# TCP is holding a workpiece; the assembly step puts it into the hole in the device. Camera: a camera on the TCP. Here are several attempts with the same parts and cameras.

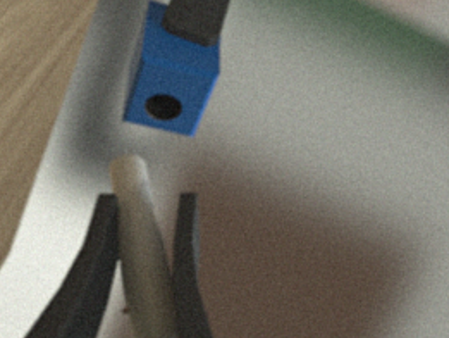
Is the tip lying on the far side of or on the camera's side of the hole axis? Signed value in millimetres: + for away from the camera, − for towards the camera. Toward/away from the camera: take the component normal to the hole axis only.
-1
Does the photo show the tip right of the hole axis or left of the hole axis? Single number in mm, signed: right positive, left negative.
-7
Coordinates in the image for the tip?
(126, 165)
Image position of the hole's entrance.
(163, 107)
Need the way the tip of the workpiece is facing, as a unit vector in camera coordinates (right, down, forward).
[-0.23, -0.74, 0.63]

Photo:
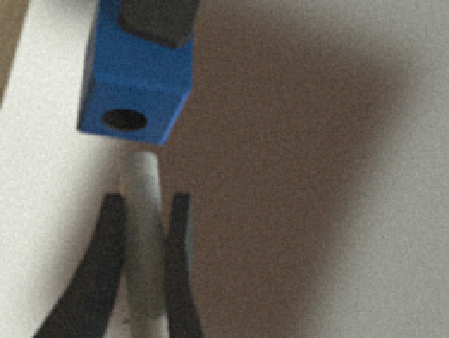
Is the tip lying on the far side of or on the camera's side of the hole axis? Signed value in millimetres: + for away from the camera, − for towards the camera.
15
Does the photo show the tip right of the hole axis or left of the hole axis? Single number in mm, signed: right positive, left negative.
3
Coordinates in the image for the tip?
(137, 159)
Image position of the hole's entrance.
(124, 120)
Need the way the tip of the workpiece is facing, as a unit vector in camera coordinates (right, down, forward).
[-0.14, -0.86, 0.49]

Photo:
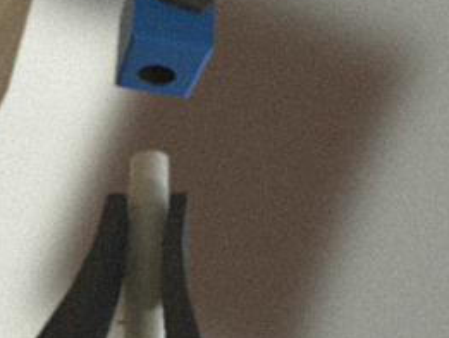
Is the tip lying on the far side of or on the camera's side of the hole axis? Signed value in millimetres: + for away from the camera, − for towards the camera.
-4
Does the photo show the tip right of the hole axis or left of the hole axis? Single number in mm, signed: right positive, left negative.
-1
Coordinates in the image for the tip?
(149, 157)
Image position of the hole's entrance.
(156, 75)
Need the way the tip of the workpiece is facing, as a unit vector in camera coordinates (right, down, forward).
[-0.03, -0.90, 0.43]

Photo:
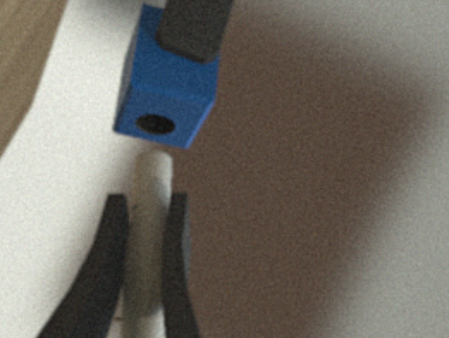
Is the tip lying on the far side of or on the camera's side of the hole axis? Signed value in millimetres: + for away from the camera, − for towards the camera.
-2
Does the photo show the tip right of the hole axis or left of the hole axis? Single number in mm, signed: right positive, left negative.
1
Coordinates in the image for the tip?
(153, 159)
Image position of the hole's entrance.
(155, 124)
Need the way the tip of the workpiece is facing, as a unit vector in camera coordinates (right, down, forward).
[0.00, -0.87, 0.49]
